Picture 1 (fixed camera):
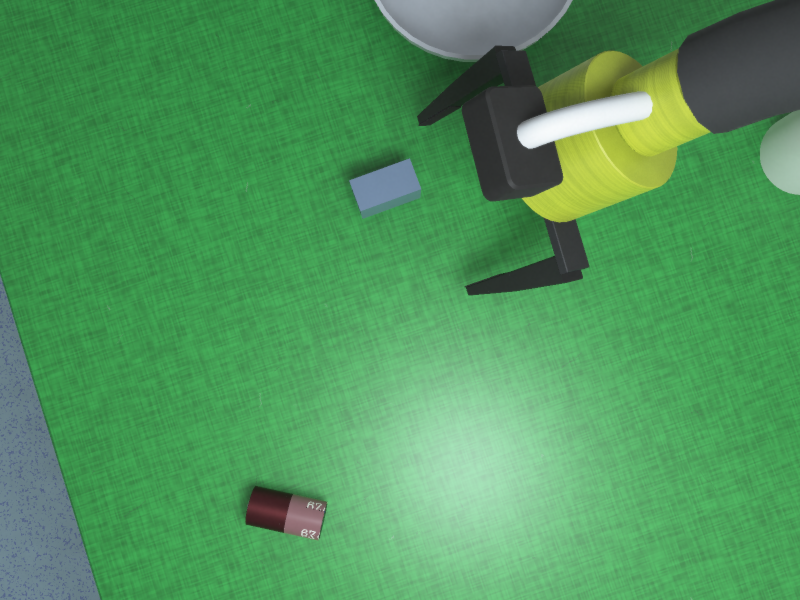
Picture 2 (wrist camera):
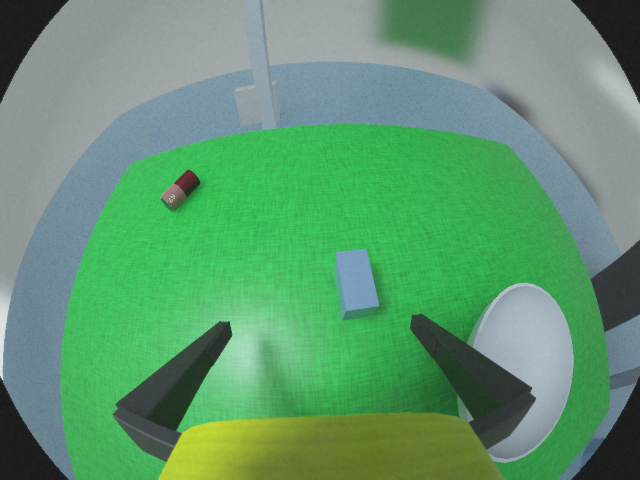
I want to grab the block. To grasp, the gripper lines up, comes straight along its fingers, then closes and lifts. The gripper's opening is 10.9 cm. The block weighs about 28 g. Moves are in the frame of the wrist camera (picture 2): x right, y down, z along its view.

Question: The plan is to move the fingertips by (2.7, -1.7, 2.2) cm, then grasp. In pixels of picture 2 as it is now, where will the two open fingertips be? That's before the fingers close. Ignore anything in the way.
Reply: (279, 294) and (433, 284)

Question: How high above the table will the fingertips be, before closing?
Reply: 3.1 cm

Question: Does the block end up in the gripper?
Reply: Yes.
